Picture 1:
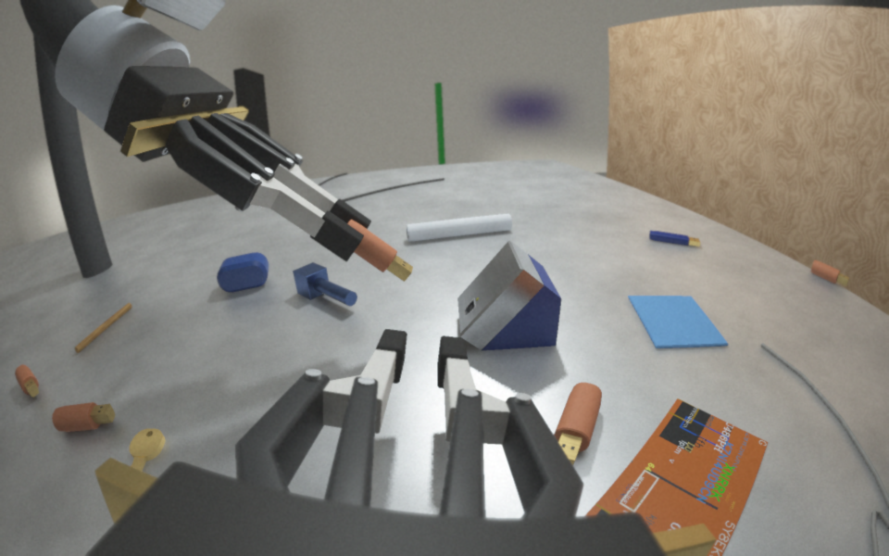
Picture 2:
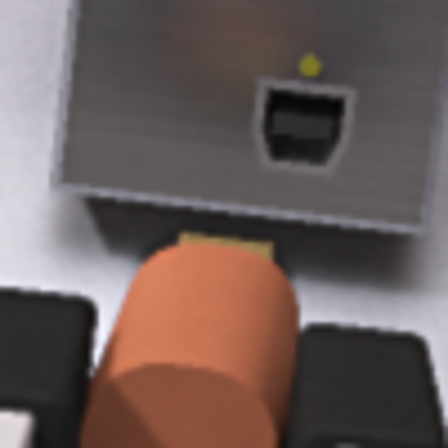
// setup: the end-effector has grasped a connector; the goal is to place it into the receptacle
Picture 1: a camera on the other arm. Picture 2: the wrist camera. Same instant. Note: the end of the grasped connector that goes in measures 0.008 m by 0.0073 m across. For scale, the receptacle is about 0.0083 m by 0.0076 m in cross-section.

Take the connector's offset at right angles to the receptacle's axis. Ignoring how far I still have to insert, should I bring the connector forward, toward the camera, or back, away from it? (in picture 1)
I should bring it forward.
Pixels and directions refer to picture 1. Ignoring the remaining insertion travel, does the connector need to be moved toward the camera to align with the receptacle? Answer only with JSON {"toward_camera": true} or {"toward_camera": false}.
{"toward_camera": true}
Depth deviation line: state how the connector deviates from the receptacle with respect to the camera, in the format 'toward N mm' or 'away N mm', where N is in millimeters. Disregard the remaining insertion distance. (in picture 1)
away 8.4 mm
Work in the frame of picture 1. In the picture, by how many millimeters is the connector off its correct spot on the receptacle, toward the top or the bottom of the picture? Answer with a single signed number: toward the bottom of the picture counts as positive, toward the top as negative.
+3.7 mm
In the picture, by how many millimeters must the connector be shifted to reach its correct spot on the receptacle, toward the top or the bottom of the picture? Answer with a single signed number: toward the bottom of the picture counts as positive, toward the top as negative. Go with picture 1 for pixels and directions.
-3.7 mm
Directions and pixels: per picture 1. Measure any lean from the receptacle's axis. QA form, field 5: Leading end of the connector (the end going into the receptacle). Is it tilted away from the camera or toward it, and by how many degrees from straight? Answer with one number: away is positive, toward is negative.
-2°
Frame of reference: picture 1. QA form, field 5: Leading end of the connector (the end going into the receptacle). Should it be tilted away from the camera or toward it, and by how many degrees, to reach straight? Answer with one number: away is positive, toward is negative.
2°
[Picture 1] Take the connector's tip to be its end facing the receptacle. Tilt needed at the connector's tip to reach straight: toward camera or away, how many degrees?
Away, 2°
